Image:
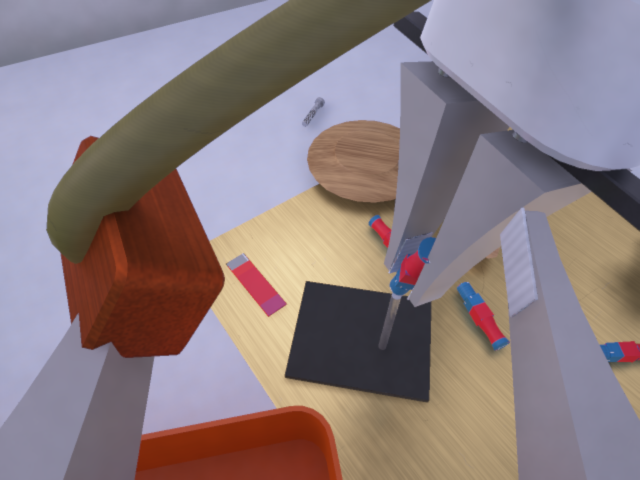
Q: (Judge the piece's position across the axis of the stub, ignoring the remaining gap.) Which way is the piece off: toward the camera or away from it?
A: Toward the camera, 4.5 mm.

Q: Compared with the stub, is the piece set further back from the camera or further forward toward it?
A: Further forward

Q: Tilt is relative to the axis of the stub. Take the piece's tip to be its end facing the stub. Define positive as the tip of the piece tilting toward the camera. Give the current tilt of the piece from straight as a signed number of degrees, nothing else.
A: -11

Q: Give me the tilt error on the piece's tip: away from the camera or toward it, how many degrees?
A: Away from the camera, 11°

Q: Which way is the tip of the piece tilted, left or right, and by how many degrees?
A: Left, 11 degrees

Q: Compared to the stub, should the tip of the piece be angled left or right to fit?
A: Right.

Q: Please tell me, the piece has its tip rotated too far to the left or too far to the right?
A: Too far to the left.
